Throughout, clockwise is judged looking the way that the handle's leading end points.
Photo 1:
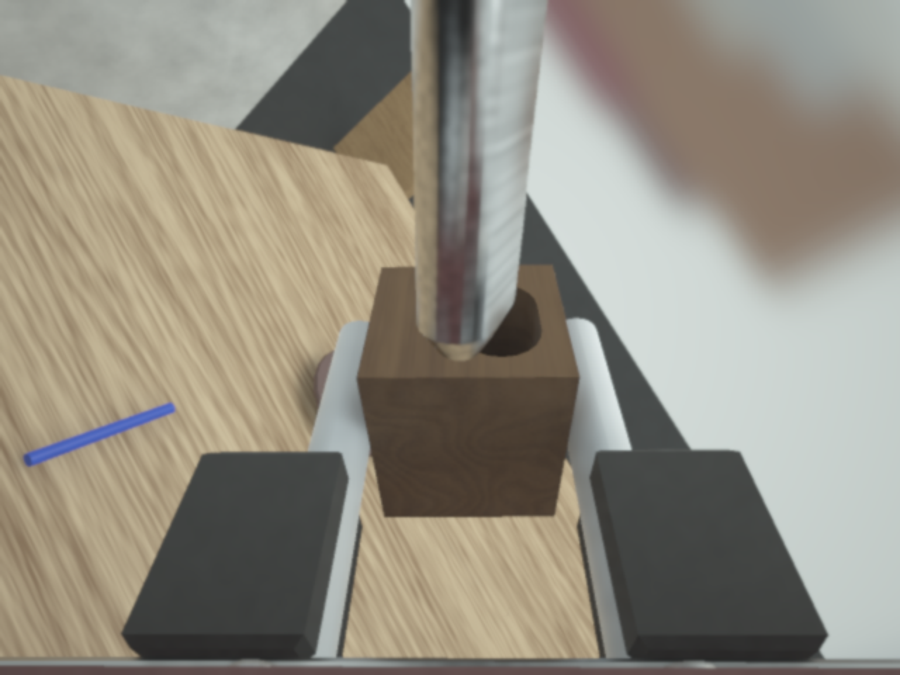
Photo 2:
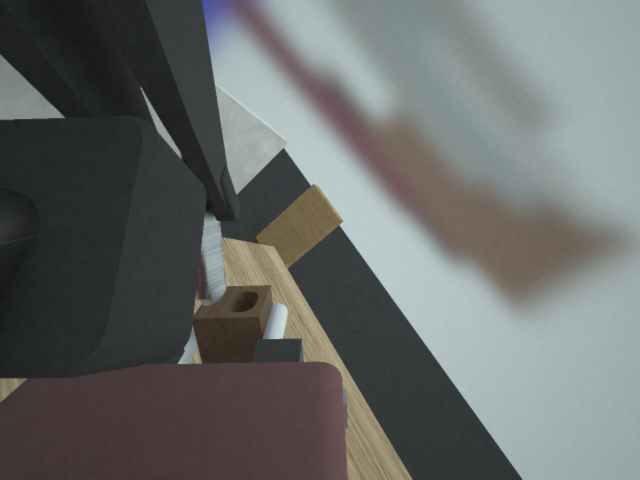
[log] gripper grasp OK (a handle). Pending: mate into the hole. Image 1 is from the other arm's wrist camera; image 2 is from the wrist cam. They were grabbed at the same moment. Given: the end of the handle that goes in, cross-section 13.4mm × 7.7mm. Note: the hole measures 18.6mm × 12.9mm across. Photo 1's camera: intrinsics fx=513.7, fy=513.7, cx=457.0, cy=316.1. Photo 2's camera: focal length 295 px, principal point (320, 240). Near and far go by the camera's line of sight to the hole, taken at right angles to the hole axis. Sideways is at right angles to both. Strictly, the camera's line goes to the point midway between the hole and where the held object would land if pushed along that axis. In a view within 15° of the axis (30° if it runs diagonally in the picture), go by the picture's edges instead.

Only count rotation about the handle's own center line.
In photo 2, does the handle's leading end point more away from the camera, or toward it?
away
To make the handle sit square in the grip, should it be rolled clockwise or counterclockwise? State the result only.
counterclockwise
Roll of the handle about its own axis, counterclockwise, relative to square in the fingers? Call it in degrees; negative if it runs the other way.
-27
